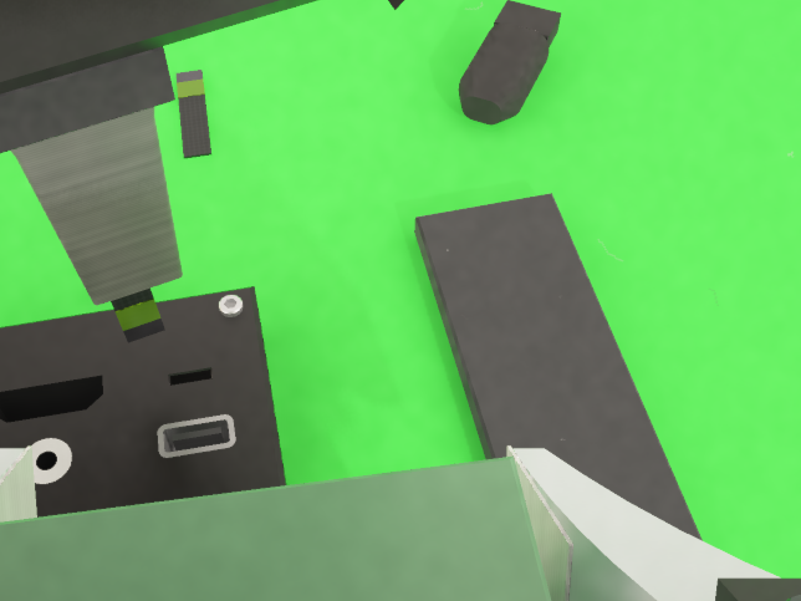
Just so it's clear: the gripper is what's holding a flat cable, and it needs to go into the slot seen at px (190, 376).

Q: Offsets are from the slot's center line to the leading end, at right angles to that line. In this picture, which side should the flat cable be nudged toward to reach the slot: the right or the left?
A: It should be nudged toward the right.
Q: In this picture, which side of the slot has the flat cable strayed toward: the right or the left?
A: It has strayed toward the left.
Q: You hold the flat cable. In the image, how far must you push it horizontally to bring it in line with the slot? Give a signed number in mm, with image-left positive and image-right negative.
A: -5 mm
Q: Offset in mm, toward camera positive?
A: -3 mm
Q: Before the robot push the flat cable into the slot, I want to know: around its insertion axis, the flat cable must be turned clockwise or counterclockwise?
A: Clockwise
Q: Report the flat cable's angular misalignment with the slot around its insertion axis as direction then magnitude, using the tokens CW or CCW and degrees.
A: CCW 12
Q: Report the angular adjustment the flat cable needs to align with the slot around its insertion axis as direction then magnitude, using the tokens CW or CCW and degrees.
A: CW 12
